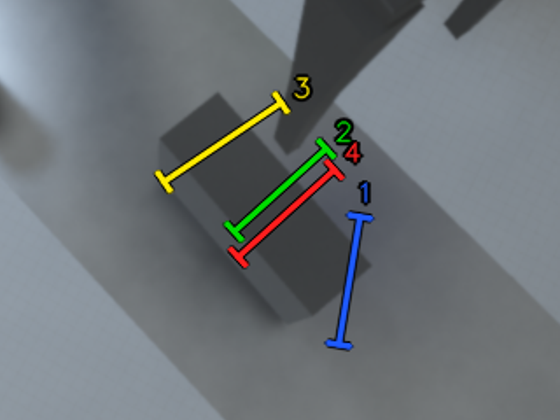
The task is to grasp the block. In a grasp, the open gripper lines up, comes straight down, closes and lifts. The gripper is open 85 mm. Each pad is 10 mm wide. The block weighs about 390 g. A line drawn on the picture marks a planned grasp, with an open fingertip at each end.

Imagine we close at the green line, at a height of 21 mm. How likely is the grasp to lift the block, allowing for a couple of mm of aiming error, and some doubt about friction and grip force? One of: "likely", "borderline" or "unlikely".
unlikely
